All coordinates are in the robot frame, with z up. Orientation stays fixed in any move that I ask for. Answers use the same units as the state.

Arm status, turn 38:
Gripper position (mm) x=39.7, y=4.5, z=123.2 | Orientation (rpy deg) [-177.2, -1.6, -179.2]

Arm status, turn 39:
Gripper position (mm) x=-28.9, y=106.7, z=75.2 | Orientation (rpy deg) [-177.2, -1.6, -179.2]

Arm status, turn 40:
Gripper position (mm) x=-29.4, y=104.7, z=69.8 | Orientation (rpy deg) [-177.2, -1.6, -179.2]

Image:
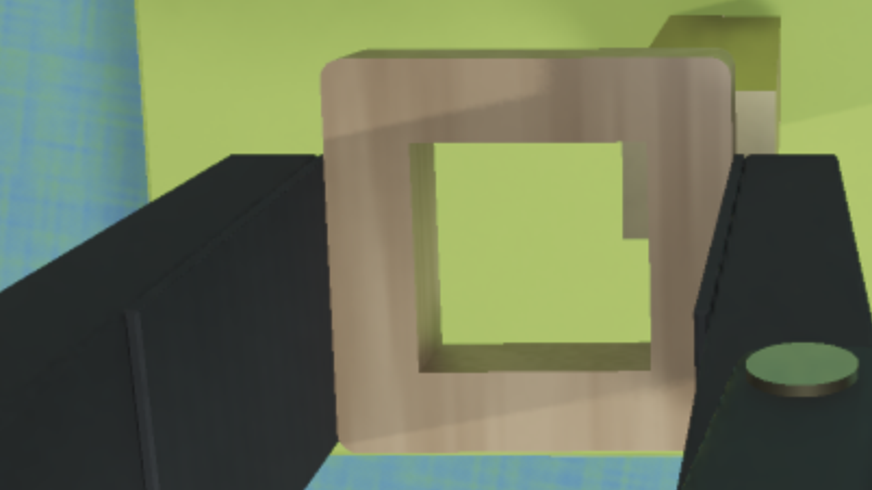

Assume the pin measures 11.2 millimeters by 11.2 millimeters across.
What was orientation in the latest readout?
[-177.2, -1.6, -179.2]
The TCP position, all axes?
x=-29.4, y=104.7, z=69.8
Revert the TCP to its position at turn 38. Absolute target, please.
x=39.7, y=4.5, z=123.2
